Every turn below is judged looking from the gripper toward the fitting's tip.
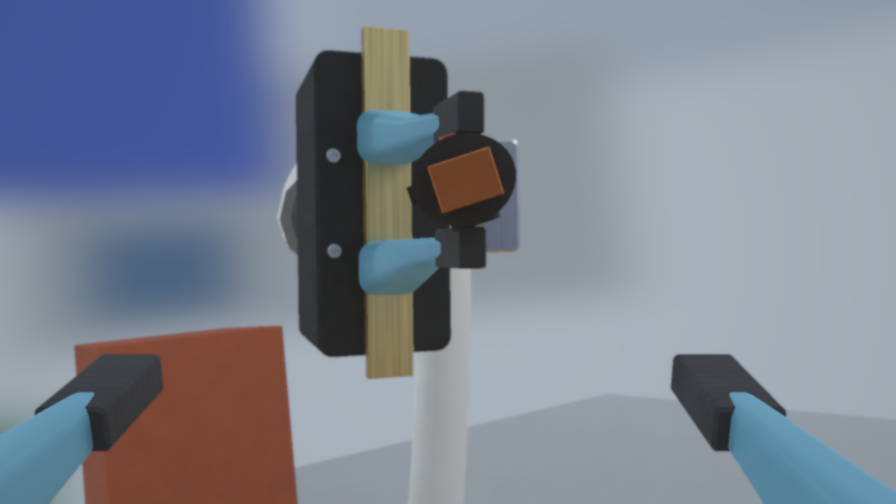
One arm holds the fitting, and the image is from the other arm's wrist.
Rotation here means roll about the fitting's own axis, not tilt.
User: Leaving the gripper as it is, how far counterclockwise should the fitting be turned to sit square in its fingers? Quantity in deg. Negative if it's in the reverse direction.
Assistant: 17
